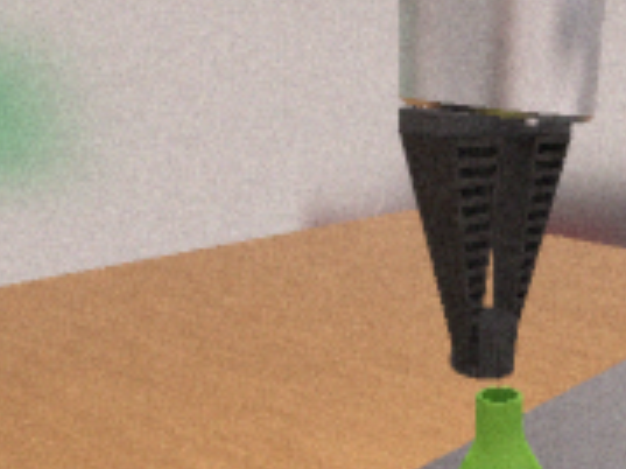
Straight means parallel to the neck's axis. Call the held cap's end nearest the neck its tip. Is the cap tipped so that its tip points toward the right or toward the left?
Its tip points toward the left.
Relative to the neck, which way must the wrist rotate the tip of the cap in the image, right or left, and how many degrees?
Right, 7 degrees
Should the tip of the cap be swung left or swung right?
It should be swung right.
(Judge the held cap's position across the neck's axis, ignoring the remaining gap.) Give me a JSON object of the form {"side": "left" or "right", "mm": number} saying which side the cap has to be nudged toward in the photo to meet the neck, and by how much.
{"side": "right", "mm": 6.1}
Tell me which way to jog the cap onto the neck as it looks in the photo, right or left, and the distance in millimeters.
Right, 6.1 millimeters
